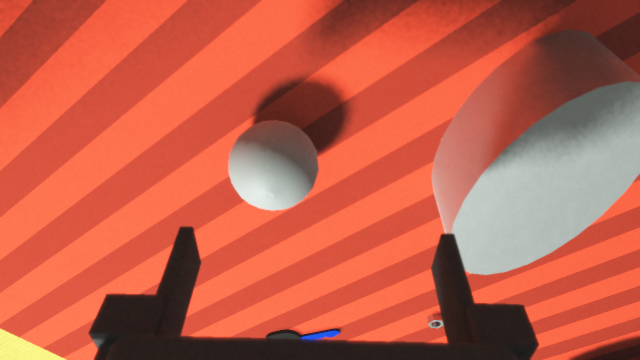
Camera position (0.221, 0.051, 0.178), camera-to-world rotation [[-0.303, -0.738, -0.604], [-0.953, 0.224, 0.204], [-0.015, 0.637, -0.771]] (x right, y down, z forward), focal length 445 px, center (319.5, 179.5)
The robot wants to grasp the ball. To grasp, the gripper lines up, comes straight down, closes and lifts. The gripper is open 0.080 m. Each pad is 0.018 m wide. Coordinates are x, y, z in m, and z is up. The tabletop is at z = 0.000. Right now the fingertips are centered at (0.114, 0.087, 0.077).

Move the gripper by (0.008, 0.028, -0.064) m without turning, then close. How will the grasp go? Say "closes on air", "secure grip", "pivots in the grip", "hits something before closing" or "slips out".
secure grip

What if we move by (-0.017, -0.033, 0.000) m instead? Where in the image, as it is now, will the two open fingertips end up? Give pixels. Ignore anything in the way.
(307, 258) and (538, 264)

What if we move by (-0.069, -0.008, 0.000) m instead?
(290, 346) and (477, 351)

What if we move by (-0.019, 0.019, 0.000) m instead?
(176, 288) and (391, 293)

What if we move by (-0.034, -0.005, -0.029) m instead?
(261, 243) and (446, 248)

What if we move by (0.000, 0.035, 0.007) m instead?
(101, 278) and (335, 284)

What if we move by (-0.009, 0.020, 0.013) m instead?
(149, 302) and (387, 308)
